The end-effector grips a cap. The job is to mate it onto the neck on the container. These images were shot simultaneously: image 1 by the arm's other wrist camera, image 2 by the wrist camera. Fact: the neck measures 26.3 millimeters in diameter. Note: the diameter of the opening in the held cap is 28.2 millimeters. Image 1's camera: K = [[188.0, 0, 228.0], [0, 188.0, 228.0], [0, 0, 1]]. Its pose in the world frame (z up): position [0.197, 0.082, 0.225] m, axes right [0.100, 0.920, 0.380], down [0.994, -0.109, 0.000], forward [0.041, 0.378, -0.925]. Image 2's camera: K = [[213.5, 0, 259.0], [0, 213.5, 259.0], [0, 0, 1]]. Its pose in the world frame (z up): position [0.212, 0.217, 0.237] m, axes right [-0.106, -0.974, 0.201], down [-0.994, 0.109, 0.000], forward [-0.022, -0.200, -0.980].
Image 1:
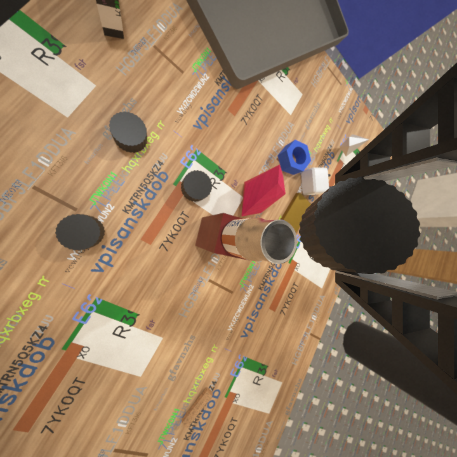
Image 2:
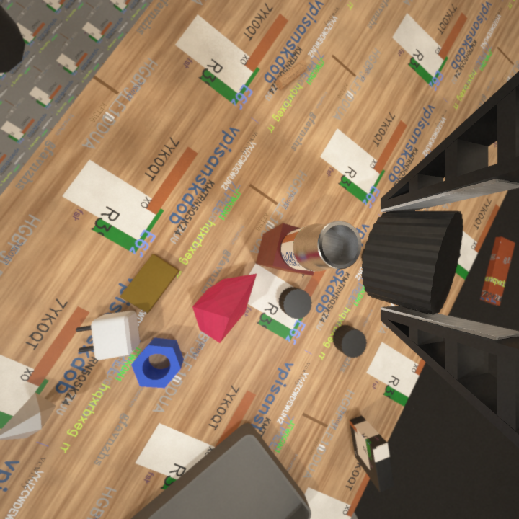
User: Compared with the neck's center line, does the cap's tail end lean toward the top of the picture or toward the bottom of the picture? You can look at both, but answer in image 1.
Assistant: up
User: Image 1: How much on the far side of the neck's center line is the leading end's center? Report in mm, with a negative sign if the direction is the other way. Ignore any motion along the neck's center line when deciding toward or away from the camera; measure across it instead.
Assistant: 4
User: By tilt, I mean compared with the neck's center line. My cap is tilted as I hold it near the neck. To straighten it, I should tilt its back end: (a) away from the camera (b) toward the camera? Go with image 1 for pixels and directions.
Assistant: a
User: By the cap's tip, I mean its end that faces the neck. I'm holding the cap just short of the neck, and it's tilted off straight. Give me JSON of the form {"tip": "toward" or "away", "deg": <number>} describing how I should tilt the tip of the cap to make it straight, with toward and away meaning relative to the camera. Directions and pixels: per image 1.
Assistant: {"tip": "toward", "deg": 29}
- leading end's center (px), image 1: (338, 232)
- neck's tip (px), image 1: (280, 241)
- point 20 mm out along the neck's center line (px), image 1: (306, 244)
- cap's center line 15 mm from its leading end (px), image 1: (358, 225)
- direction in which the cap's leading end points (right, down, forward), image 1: [0.10, 0.17, 0.98]
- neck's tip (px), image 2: (340, 244)
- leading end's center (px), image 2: (383, 255)
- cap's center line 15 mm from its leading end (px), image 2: (432, 262)
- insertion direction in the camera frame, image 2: [-0.20, 0.00, 0.98]
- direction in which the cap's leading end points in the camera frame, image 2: [-0.63, -0.17, 0.76]
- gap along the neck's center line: 34 mm
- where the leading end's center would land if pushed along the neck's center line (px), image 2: (333, 256)
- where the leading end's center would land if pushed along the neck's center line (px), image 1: (285, 231)
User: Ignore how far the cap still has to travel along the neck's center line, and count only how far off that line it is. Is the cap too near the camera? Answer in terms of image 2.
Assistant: Yes
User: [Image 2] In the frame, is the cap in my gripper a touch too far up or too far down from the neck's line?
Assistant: down
